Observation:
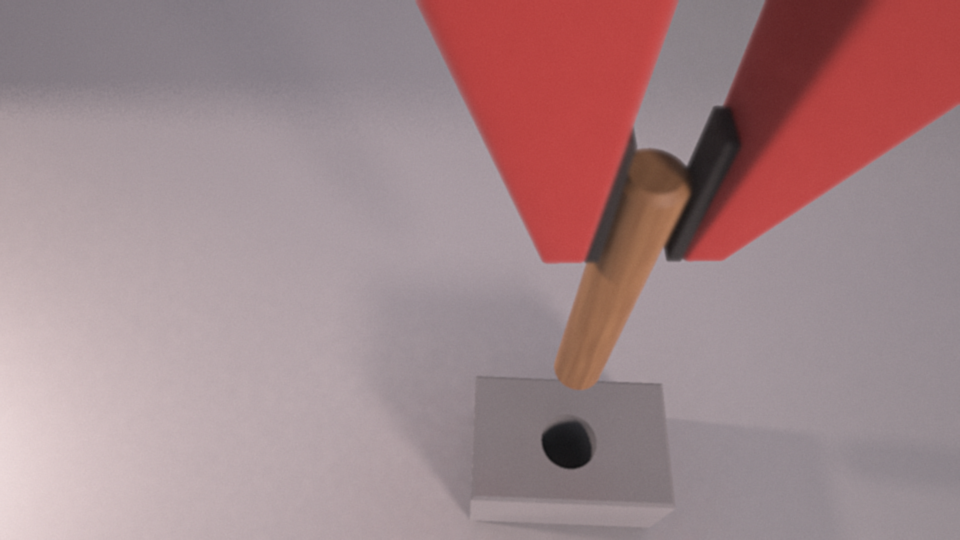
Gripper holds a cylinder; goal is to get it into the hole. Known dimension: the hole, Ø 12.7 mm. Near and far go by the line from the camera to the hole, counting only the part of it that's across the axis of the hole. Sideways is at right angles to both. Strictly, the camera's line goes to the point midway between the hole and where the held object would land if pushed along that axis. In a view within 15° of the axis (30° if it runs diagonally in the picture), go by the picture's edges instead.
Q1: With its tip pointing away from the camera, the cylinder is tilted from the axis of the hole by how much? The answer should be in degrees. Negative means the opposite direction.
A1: -0.9
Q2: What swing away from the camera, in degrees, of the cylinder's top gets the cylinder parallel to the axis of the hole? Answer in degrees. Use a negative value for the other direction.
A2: -0.9
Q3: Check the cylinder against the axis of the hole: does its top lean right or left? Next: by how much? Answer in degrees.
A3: 0.3° right
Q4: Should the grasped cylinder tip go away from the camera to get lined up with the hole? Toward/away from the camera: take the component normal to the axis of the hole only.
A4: No
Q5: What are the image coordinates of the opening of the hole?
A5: [568, 441]
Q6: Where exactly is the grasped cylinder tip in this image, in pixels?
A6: [576, 370]
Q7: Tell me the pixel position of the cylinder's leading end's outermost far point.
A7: [582, 355]
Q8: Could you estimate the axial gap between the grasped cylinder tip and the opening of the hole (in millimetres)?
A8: 14.2
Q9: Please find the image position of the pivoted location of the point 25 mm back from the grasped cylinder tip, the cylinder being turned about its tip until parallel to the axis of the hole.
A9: [595, 319]
